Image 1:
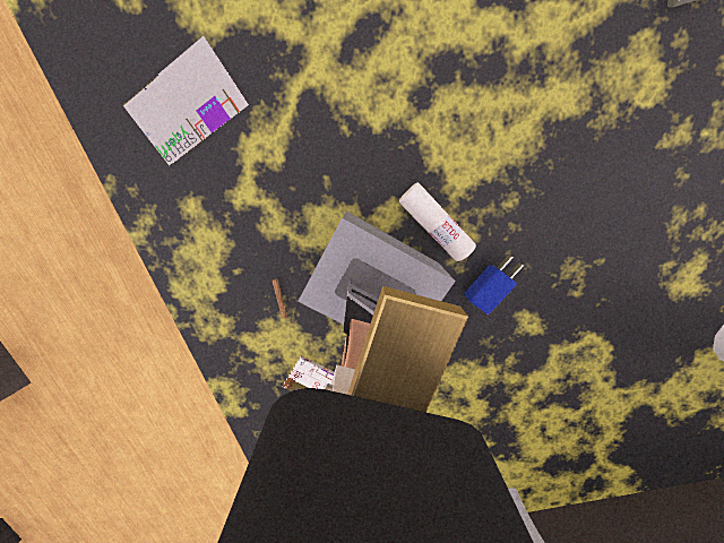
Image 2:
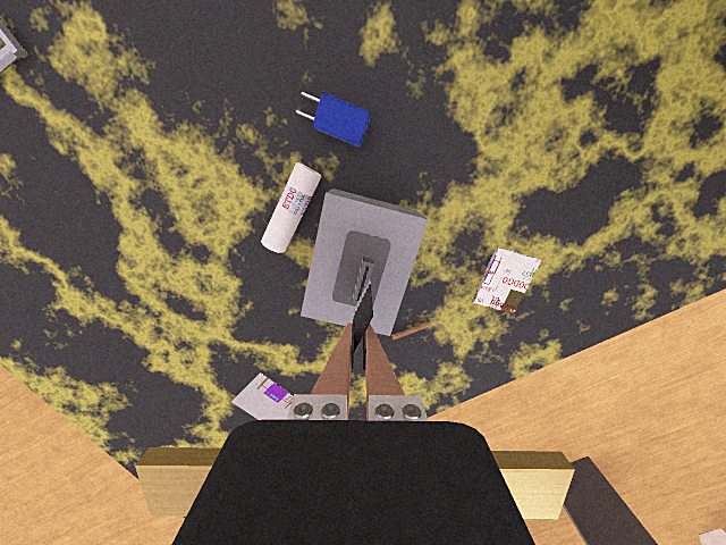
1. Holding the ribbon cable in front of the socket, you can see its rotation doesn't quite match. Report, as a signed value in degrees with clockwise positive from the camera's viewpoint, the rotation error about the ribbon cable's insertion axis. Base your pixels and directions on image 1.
+10 degrees
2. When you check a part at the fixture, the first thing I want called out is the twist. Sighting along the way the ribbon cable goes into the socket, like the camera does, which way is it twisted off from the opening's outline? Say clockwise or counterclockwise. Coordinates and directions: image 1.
clockwise
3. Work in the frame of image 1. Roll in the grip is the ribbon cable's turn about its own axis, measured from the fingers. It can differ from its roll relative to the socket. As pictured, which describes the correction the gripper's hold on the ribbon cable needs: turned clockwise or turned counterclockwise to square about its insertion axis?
It needs to be turned counterclockwise.
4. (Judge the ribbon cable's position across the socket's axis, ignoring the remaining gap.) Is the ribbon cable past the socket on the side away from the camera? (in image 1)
No
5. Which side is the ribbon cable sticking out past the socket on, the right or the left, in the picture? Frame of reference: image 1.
left
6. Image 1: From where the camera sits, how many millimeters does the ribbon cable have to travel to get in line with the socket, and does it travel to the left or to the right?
4 mm, to the right
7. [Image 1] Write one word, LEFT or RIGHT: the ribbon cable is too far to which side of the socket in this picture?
LEFT
